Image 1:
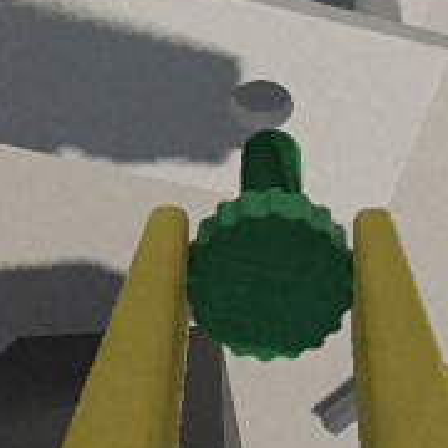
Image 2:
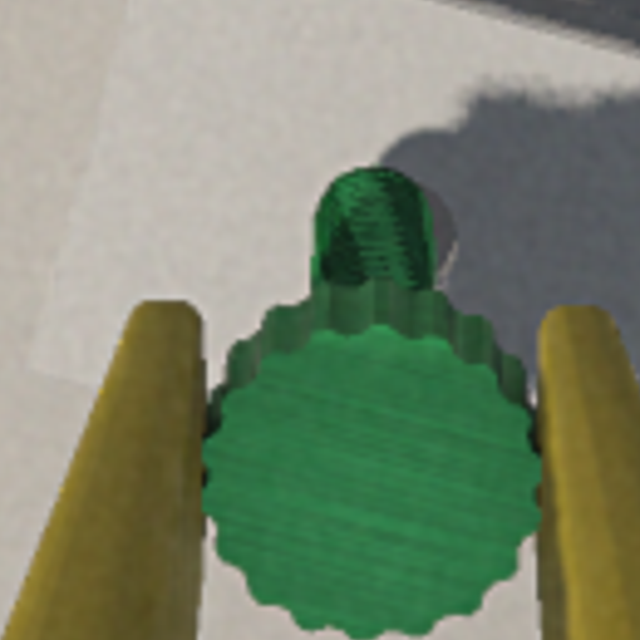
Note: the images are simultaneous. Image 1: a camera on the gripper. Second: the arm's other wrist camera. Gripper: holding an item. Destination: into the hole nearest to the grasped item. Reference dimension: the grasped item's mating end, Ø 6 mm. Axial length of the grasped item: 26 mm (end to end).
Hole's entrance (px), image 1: (261, 105)
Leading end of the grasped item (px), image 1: (271, 154)
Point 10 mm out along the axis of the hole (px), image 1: (258, 168)
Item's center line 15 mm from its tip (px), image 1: (270, 226)
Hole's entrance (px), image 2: (394, 241)
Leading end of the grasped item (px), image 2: (373, 219)
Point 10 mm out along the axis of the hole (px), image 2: (398, 283)
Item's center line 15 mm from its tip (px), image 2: (372, 361)
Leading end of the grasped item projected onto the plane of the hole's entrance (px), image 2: (372, 199)
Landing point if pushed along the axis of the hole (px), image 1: (272, 122)
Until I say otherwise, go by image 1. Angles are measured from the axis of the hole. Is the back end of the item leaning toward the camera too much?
Yes
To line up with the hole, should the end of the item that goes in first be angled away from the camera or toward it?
toward
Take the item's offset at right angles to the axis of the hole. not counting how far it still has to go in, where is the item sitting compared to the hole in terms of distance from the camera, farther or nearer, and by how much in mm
farther, 2.1 mm
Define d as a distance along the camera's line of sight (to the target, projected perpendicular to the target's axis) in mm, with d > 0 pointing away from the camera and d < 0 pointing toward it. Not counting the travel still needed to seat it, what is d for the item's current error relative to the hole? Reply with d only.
2.1
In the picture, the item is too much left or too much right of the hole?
Too much right
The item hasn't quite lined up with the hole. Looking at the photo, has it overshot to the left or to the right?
It has overshot to the right.
